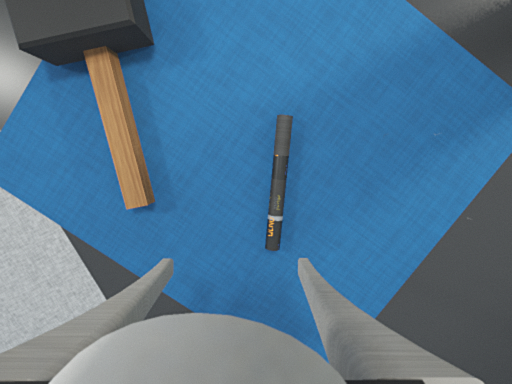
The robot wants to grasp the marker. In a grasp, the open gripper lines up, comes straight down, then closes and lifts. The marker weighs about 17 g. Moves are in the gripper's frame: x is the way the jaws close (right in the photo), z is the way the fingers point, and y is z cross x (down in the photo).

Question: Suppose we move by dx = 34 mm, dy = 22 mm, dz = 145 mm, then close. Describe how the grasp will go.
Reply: It's held firmly, and lifts cleanly.

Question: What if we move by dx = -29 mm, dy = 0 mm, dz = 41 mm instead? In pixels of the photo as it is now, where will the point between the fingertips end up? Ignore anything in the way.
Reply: (198, 242)

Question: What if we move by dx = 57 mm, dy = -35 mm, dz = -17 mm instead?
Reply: (353, 208)

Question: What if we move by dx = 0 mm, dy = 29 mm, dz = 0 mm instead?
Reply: (236, 315)

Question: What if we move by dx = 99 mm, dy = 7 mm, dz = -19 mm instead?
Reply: (438, 295)
